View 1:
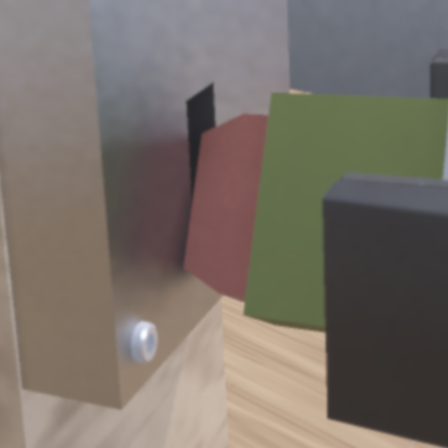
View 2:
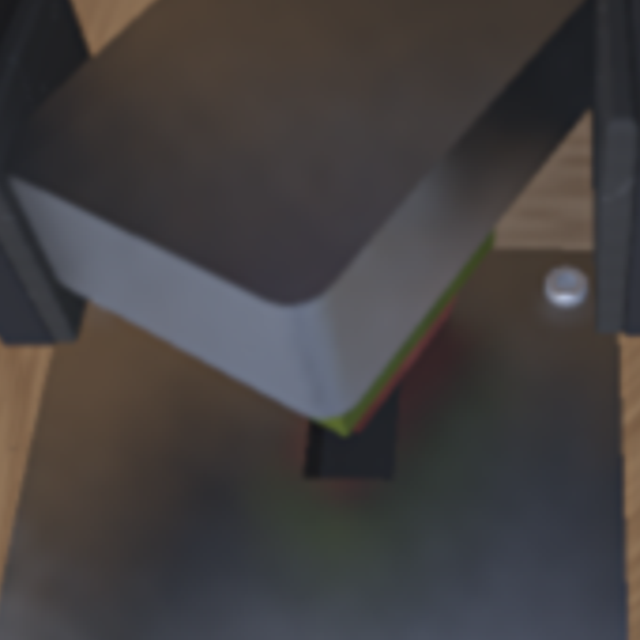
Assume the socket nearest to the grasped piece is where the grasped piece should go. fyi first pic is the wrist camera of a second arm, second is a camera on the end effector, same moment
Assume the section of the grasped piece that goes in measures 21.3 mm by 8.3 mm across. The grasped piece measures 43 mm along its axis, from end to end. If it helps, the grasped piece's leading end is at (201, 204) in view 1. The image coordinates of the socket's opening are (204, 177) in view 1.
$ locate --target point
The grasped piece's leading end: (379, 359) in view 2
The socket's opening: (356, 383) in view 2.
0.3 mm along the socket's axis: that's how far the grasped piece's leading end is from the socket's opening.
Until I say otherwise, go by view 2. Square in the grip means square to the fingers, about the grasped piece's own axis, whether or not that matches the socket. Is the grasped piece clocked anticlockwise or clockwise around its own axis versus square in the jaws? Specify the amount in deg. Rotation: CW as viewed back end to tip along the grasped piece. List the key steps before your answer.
Across its tip, its midline runs from (354, 346) to (405, 372)
Square in the fingers, that would run from (348, 359) to (410, 358)
So it's rolled about 30° clockwise
=> 30° clockwise

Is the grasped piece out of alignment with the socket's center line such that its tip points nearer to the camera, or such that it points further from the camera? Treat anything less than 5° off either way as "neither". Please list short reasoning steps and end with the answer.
If it were straight, the grasped piece would be seen about 35° from end-on
It's seen about 35° from end-on
Its back end leans 35 - 35 = 0°
=> neither

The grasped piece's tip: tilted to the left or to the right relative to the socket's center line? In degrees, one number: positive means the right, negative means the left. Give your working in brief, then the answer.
Tip at (379, 359)
30 mm back along its center line: (337, 153)
If it were straight, that would be at (345, 154)
The difference has a component of 7.4 px to the left
At about 12.17 px/mm, that's 7.4 / 12.17 = 0.6 mm
Its back end leans asin(0.6 / 30) = 1° that way, so its tip points to the right
=> +1

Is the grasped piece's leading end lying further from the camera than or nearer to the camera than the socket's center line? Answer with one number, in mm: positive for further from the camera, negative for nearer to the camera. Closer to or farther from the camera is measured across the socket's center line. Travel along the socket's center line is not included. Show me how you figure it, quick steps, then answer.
View 2: tip at (379, 359), socket at (356, 383)
View 1: tip at (201, 204), socket at (204, 177)
Let g be the gap along the axis, d the offset away from view 2's camera, and s the offset to the right in view 2
s ≈ 2.7 mm
In view 2 it looks 1.9 mm out along the axis: 0.56 g + 0.83 d - 0.02 s = 1.9
In view 1 it looks -0.1 mm out along the axis: 0.93 g + 0.2 d - 0.3 s = -0.1
Solving: g = 0.3 mm, d = 2.2 mm
=> +2.2

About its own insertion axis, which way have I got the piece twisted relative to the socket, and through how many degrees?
Clockwise, through 30 degrees.

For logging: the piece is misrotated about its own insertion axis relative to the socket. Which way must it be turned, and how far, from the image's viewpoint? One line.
counterclockwise 30 degrees

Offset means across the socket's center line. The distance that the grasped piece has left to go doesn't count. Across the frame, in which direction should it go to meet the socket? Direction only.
left

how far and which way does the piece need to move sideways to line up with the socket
2.7 mm left

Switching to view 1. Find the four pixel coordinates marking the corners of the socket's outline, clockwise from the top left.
(185, 100), (213, 81), (222, 247), (195, 274)

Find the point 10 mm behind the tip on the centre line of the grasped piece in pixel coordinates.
(283, 212)

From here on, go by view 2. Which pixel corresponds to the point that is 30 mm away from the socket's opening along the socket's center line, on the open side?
(316, 182)

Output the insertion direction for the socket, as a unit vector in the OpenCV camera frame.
[-0.02, 0.46, 0.89]

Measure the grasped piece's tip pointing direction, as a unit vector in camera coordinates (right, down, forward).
[0.00, 0.47, 0.88]

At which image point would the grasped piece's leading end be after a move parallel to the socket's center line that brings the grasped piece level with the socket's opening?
(379, 360)

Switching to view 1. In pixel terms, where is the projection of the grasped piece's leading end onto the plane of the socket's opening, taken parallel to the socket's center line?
(199, 204)

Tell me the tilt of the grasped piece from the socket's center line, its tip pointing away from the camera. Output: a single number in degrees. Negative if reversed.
-1
